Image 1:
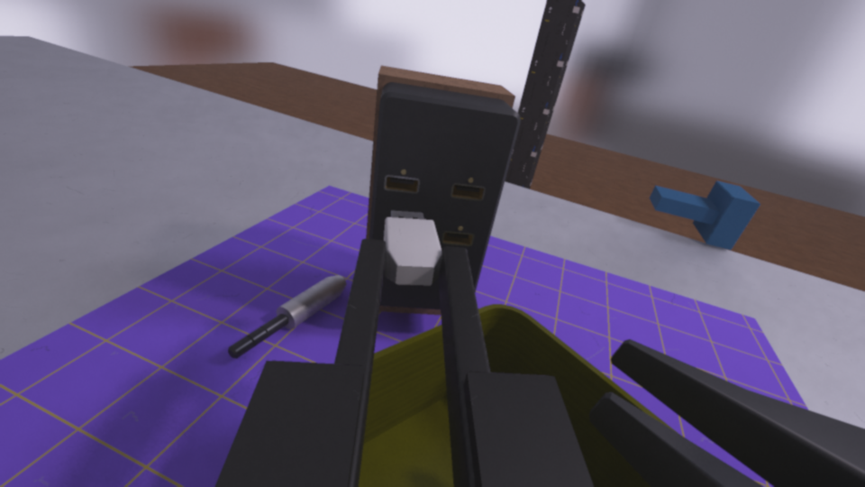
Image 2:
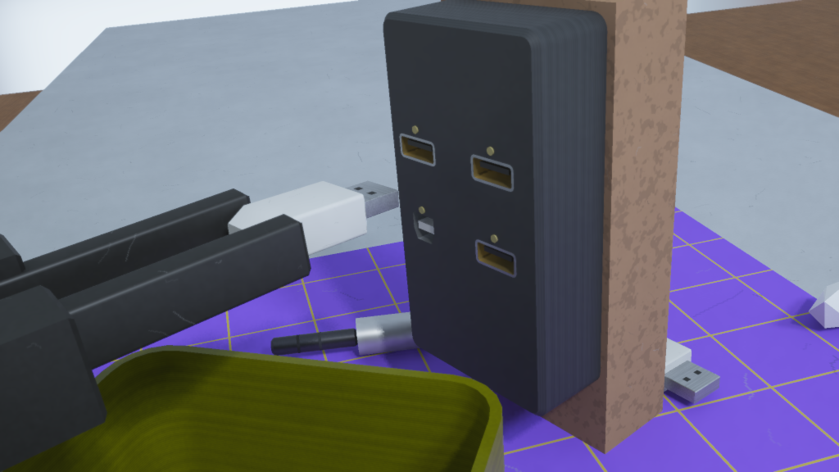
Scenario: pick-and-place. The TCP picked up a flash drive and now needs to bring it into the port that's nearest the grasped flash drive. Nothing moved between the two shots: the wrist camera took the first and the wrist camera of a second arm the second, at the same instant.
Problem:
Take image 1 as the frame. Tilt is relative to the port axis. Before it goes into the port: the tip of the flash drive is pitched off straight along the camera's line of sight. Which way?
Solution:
Away from the lens
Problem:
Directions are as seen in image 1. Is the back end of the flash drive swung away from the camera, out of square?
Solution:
No
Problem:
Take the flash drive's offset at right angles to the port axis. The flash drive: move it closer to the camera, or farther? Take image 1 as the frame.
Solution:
Closer
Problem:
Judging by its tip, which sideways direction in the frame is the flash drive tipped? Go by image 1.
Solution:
Left
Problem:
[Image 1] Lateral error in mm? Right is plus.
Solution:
2 mm
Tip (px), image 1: [406, 216]
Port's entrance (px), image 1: [402, 184]
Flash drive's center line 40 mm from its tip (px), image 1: [414, 274]
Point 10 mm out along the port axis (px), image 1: [402, 194]
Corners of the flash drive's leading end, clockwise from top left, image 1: [391, 210], [422, 212], [421, 223], [390, 221]
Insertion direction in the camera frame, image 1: [-0.08, -0.52, 0.85]
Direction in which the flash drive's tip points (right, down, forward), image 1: [-0.13, -0.49, 0.86]
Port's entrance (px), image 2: [417, 149]
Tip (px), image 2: [383, 193]
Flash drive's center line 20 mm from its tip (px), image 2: [318, 215]
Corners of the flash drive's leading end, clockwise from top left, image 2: [367, 180], [398, 189], [399, 207], [369, 196]
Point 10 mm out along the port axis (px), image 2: [386, 160]
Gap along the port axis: 14 mm
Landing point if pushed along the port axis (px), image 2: [425, 177]
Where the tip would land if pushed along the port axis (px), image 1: [406, 201]
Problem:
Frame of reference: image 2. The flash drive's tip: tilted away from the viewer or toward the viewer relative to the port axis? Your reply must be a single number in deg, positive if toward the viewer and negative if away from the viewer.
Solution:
-3
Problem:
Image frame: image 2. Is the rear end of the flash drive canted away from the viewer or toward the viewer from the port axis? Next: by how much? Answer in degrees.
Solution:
Toward, 3 deg
